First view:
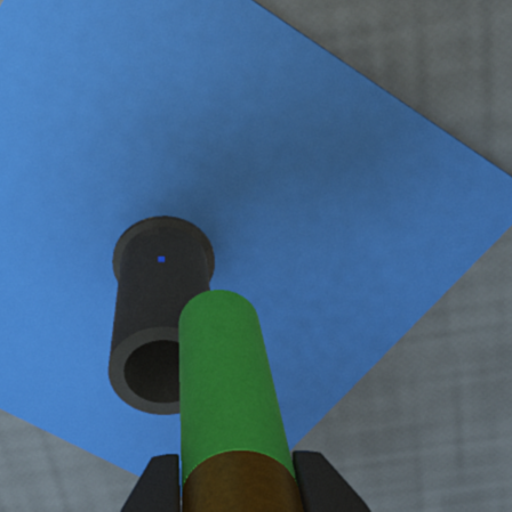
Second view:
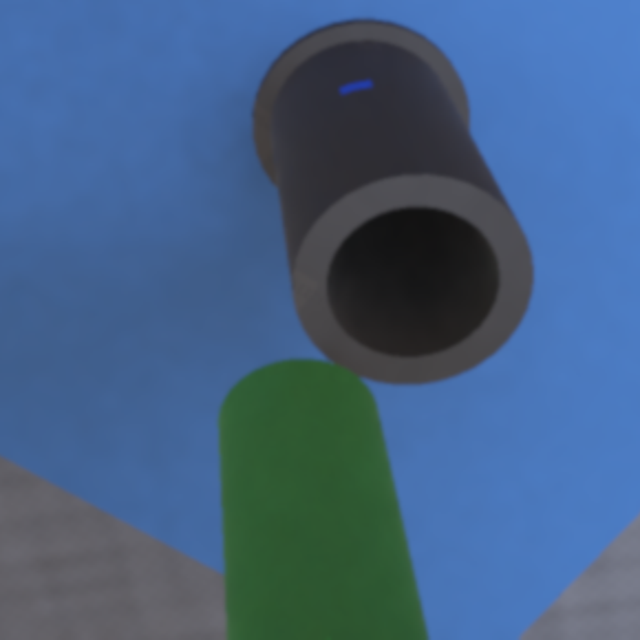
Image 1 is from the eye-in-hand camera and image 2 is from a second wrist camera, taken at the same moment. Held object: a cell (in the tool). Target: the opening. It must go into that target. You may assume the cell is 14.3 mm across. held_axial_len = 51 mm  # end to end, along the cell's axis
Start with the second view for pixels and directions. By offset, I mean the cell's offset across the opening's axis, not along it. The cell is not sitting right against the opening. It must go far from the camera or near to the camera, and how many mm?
Near to the camera, by 10.2 mm.

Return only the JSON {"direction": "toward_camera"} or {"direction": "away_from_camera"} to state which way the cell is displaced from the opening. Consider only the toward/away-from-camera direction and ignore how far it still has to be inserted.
{"direction": "away_from_camera"}

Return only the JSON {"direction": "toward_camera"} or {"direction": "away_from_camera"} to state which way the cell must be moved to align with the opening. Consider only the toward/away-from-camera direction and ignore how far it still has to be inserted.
{"direction": "toward_camera"}

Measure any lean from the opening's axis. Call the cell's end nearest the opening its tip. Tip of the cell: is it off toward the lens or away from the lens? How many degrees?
Toward the lens, 6°

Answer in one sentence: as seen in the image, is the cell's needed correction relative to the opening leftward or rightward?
Its needed correction is rightward.
